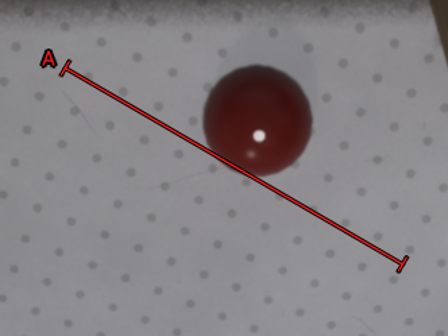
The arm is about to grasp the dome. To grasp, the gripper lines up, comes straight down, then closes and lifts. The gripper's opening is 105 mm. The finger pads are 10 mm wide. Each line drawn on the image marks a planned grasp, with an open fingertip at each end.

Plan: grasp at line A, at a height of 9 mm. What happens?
It slips out of the fingers as they lift.
